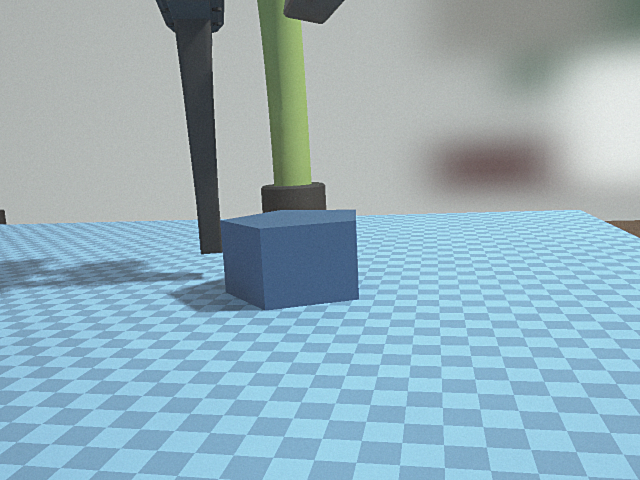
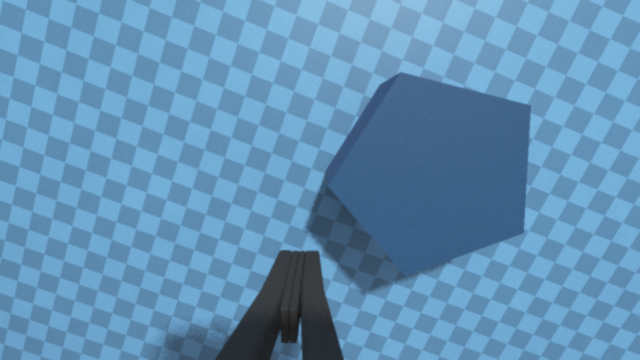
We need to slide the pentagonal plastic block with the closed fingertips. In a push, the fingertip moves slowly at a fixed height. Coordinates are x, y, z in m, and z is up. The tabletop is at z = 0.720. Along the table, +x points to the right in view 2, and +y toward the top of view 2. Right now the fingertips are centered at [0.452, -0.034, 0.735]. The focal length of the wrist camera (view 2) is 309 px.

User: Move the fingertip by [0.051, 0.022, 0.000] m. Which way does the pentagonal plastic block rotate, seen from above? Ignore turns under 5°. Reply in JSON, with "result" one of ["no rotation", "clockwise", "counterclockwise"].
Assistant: {"result": "counterclockwise"}

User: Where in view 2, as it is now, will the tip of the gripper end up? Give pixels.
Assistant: [420, 215]

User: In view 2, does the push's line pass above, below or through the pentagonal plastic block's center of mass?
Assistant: Below it

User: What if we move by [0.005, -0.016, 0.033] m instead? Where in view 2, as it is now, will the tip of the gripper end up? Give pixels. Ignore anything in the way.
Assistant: [308, 349]

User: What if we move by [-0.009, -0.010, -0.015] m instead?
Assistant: [283, 267]

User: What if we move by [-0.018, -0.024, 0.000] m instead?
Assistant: [260, 312]

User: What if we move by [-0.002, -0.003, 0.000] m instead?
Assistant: [294, 269]

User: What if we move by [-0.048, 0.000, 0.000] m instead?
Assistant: [190, 262]

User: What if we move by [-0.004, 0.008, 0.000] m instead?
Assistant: [290, 245]
